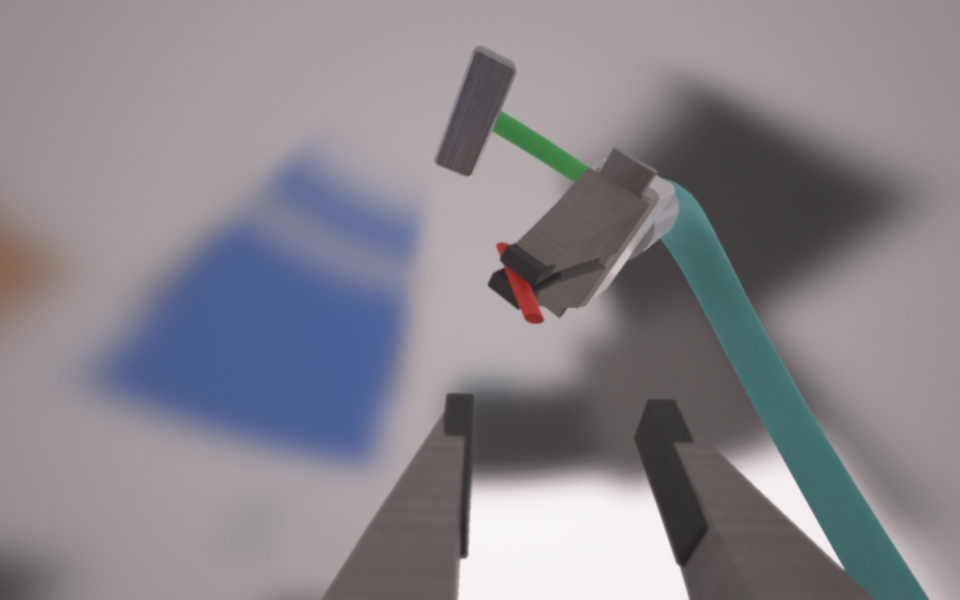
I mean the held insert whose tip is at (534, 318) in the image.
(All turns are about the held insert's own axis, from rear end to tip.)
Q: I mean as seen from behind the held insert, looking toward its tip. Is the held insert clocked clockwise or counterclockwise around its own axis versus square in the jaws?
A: Counterclockwise

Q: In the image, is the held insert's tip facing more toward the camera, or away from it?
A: Toward

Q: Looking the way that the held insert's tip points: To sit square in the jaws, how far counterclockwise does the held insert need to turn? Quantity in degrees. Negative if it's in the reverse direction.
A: -10
